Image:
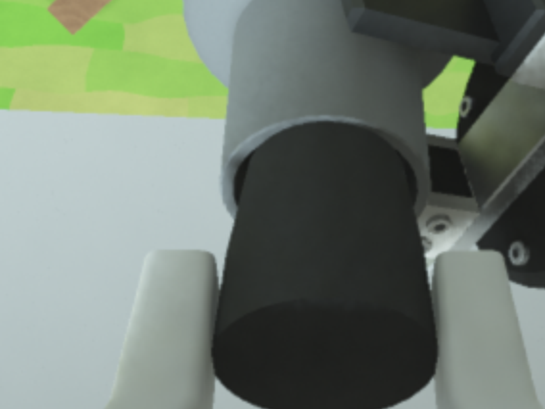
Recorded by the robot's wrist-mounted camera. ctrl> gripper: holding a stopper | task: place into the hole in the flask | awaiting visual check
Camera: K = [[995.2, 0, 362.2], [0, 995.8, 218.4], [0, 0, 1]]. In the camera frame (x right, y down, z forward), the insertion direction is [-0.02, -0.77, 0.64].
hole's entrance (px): (325, 192)
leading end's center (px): (326, 176)
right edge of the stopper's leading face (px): (403, 177)
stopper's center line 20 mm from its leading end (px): (325, 275)
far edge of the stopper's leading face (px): (325, 225)
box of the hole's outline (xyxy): [233, 127, 417, 249]
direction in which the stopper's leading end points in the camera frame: [-0.02, -0.77, 0.64]
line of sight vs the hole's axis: 49°
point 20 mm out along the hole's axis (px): (325, 291)
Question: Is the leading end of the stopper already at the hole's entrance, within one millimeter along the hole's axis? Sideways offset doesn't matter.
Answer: yes
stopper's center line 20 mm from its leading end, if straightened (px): (325, 275)
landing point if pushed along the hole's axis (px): (326, 176)
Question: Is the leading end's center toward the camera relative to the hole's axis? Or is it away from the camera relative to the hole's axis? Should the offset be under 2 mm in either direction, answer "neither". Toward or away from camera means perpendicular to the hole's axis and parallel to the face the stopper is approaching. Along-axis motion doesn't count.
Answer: toward
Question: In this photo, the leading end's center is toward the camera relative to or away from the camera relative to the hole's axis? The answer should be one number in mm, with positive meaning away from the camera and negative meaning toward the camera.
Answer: -4.2
